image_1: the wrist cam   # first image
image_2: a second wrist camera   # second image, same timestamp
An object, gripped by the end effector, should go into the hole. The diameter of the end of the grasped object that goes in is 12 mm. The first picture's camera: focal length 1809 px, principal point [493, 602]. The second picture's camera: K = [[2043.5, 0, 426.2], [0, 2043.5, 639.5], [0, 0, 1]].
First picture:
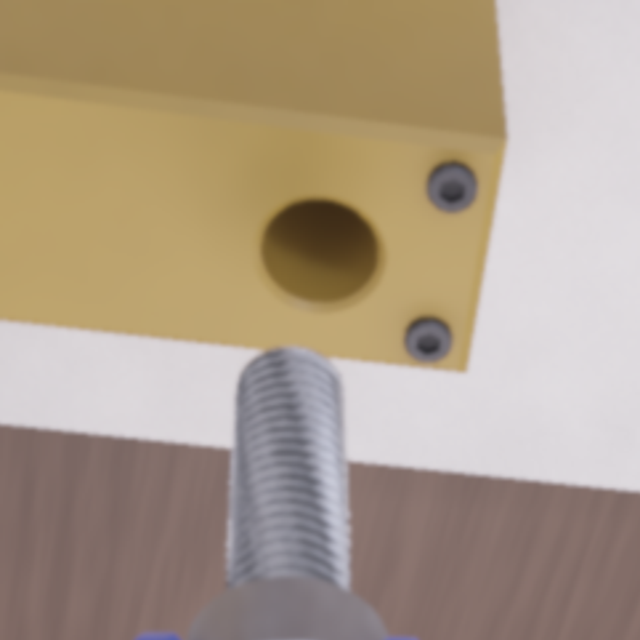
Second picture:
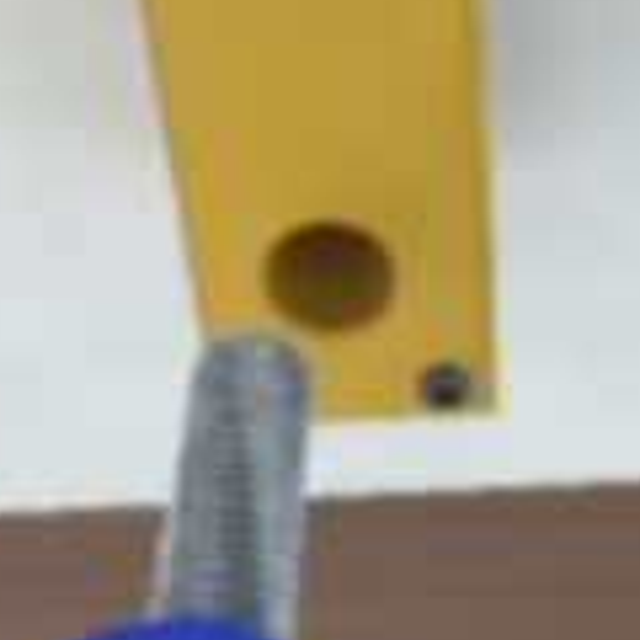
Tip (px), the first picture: [290, 388]
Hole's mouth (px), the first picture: [319, 255]
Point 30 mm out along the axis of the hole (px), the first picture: [307, 407]
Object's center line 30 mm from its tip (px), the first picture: [288, 573]
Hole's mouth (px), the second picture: [329, 282]
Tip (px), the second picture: [254, 376]
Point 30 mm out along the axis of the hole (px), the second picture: [315, 469]
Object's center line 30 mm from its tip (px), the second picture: [223, 603]
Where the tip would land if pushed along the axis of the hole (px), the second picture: [266, 270]
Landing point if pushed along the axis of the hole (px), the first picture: [298, 300]
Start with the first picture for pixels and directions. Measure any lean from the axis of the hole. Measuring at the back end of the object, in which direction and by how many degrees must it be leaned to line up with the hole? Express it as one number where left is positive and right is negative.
+2.8°
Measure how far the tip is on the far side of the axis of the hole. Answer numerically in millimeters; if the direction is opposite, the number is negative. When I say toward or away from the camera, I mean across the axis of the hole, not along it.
+6.2
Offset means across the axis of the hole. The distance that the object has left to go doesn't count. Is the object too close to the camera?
No.
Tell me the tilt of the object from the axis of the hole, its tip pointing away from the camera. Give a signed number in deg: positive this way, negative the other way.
-1.4
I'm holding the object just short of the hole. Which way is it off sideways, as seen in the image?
Left.
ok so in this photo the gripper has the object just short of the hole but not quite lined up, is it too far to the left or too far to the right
too far to the left
